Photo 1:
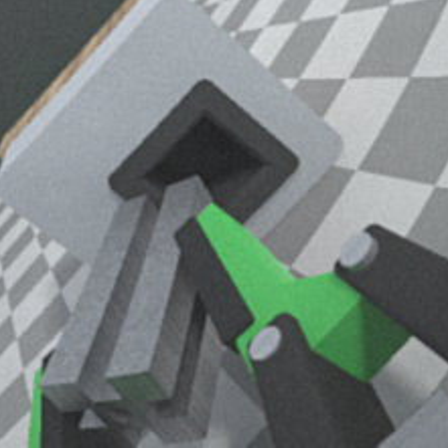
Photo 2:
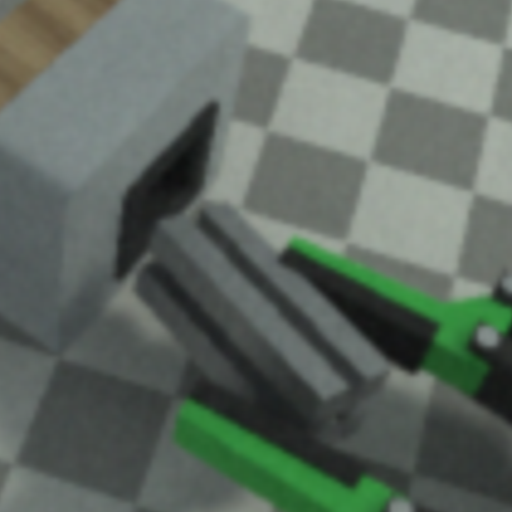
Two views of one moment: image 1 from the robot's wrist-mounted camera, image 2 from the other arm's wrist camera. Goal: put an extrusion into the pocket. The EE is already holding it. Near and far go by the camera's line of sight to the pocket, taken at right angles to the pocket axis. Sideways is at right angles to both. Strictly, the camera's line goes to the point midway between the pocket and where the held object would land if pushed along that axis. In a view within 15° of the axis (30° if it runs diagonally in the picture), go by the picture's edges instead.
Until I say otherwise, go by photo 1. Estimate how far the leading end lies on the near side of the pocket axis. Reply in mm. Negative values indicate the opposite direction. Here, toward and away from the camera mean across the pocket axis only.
-4

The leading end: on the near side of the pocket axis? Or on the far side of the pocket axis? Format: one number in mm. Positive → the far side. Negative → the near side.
+4

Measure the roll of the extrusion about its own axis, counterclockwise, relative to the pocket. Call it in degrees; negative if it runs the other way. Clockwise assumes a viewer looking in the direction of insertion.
-18

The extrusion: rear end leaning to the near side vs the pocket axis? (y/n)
no

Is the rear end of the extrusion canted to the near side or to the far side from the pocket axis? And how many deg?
4° to the far side

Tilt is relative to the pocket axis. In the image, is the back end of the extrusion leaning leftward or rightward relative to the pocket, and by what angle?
Leftward, 19°

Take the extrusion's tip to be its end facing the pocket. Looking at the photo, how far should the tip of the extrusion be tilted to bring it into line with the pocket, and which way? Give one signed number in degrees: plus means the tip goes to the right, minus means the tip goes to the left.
-19°

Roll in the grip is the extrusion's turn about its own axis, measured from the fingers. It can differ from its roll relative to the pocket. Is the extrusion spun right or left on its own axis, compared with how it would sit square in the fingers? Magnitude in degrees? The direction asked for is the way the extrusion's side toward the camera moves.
19° right
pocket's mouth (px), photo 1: (206, 174)
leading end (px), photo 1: (178, 223)
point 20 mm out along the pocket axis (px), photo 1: (224, 212)
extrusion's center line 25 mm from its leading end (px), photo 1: (157, 300)
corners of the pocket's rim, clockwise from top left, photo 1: (205, 116), (266, 167), (206, 228), (144, 180)
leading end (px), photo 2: (179, 245)
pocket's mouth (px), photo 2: (168, 193)
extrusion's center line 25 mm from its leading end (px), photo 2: (252, 322)
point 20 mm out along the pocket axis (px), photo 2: (242, 239)
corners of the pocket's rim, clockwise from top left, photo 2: (200, 136), (189, 192), (138, 249), (145, 194)
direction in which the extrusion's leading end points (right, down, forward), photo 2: [-0.60, -0.62, 0.51]
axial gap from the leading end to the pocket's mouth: 10 mm
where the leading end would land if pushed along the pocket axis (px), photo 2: (141, 220)
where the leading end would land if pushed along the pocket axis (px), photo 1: (172, 203)
